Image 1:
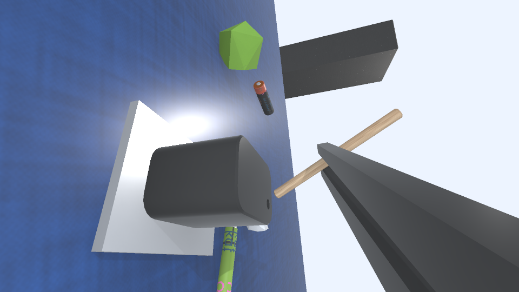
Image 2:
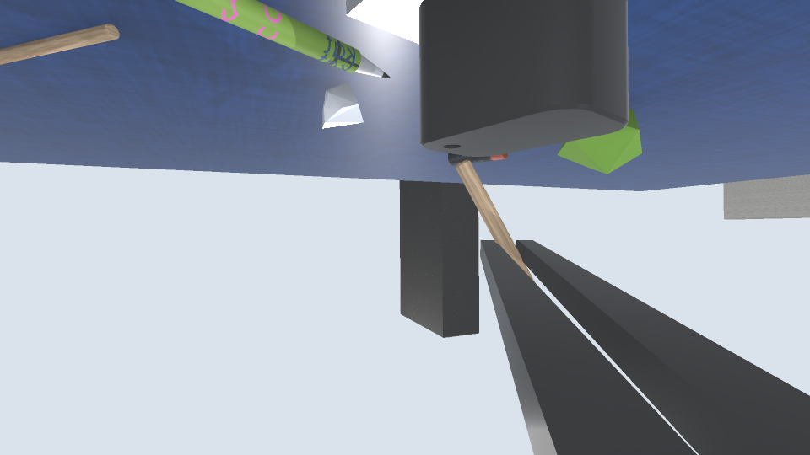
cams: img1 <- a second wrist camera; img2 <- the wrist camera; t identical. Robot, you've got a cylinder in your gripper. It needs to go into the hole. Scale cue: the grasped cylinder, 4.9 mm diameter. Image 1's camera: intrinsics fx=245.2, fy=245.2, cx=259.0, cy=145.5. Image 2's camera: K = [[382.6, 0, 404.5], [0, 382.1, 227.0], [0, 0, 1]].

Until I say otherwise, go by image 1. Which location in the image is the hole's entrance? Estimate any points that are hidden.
(268, 204)
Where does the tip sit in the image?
(275, 194)
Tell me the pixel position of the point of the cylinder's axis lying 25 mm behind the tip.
(315, 168)
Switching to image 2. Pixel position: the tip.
(461, 162)
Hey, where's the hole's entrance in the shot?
(452, 146)
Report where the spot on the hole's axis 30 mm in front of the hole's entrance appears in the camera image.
(452, 246)
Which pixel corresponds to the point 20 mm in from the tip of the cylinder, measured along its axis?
(492, 219)
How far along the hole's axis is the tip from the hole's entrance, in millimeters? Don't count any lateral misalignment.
4.2 mm
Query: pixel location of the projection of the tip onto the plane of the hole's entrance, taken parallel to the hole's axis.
(461, 148)
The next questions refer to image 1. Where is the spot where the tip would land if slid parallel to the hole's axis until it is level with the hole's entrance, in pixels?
(268, 195)
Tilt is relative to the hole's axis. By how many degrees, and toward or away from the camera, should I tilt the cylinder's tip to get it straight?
11 degrees, toward the camera.
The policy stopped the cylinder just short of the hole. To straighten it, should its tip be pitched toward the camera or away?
Its tip should be pitched toward the camera.
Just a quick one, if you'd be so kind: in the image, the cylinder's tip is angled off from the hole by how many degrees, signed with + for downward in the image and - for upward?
+26°
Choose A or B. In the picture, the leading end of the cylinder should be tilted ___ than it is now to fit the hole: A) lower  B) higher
B
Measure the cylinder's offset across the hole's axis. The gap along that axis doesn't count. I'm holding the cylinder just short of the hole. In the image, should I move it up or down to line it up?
down
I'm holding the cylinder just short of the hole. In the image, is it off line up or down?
up
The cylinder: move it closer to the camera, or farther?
Closer
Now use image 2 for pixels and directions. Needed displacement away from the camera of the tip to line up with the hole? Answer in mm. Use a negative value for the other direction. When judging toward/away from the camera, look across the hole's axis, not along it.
-3.9
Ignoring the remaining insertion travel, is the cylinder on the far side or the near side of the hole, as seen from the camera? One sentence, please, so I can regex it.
It is on the far side.
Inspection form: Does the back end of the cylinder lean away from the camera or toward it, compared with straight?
The back end leans 7° away from the camera.
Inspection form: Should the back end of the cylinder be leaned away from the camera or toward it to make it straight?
The back end should be leaned 7° toward the camera.
